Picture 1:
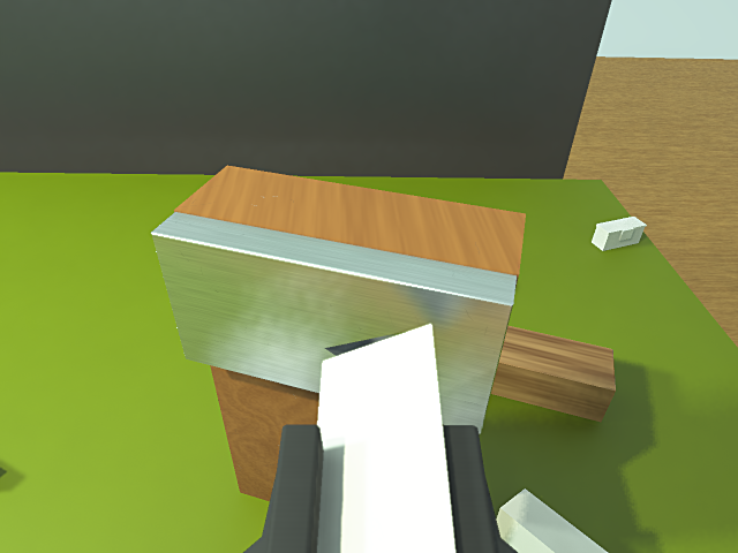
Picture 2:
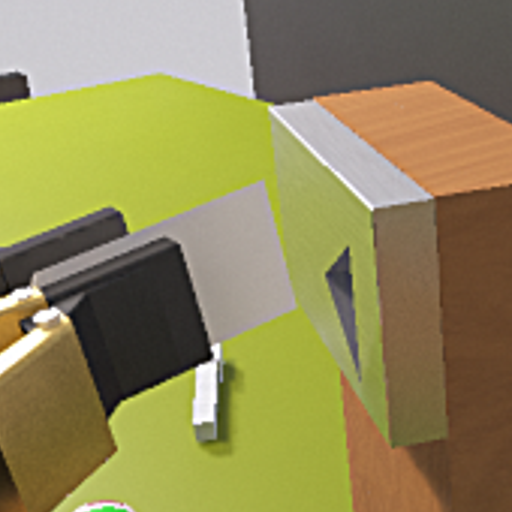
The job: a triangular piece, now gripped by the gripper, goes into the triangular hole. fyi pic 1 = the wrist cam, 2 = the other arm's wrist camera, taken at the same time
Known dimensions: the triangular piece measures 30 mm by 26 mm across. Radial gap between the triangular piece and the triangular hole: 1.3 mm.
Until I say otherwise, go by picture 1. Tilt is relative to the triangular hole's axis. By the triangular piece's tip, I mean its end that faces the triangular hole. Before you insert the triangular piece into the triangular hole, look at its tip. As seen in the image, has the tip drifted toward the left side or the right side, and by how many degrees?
The left side, 17.7 degrees
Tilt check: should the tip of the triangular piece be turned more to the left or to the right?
right
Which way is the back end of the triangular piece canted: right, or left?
It's canted right.
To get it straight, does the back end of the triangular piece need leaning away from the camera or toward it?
Toward the camera
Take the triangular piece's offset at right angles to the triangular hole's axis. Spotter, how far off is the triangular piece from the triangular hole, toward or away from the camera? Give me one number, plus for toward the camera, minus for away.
+21 mm
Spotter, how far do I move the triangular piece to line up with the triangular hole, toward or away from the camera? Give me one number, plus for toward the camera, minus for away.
-21 mm
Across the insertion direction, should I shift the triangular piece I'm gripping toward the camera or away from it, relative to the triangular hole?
I should shift it away from the camera.
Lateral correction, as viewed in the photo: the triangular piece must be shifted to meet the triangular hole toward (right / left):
Left
